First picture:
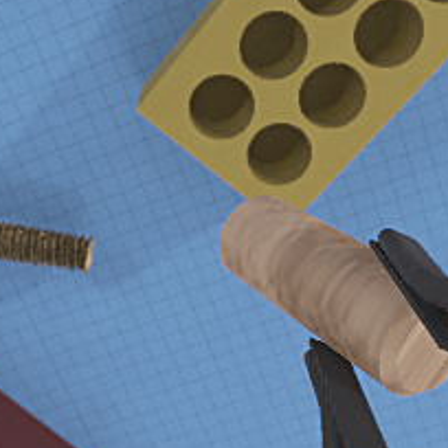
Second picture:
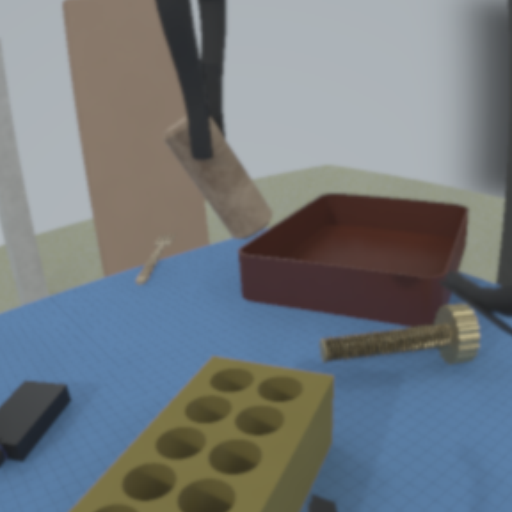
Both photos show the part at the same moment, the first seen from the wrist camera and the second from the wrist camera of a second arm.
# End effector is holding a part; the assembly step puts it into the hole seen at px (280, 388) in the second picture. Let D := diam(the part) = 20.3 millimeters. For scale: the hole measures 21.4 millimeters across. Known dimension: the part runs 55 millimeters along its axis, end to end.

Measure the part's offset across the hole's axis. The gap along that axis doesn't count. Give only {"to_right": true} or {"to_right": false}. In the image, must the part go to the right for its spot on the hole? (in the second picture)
{"to_right": true}
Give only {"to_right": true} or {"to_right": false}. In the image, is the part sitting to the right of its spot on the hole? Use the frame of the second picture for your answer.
{"to_right": false}
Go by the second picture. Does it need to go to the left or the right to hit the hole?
right
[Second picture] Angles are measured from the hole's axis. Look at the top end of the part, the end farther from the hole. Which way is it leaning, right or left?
Left
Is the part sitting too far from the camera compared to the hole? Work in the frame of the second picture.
Yes
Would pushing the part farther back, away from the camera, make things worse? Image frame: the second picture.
Yes
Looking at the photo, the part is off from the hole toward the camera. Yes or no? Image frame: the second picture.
No
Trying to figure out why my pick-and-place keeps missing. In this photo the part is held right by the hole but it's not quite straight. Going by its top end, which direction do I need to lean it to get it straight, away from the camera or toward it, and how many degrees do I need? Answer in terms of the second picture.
Away from the camera, 7°
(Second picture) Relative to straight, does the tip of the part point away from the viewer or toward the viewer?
away
